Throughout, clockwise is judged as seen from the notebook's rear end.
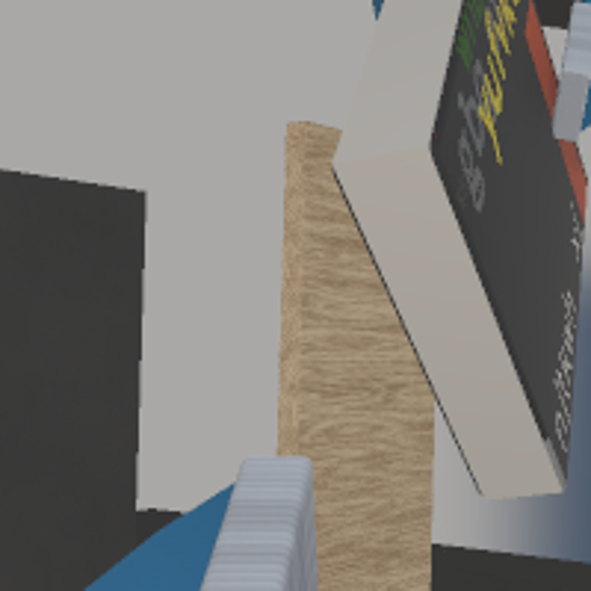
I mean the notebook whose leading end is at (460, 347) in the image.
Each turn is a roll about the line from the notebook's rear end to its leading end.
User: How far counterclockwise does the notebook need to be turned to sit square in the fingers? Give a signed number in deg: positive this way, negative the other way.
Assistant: 23
